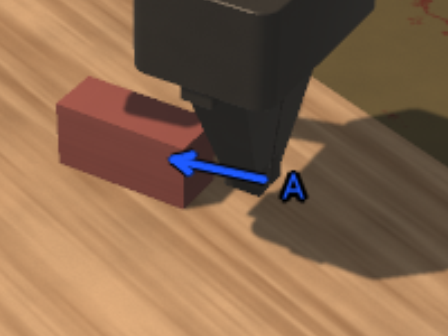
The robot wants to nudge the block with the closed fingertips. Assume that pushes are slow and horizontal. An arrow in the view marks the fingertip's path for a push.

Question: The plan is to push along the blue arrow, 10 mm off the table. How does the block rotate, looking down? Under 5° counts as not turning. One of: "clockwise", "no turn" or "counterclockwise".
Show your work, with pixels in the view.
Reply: The push goes from (263, 179) to (173, 159).
In the view, it goes mostly left.
The center of mass is at (135, 141). Projected to the push's height, it's at (135, 151).
The push's line passes through the center of mass.
Pushing left, through the center of mass, slides it with almost no turn.
Answer: no turn
